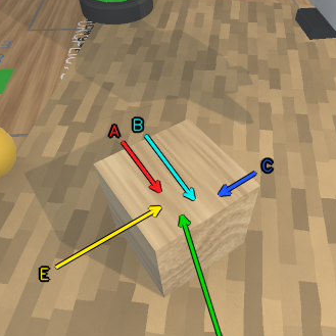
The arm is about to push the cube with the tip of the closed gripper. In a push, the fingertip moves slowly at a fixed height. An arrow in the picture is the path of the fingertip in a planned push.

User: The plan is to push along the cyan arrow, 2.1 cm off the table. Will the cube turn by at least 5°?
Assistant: Yes.
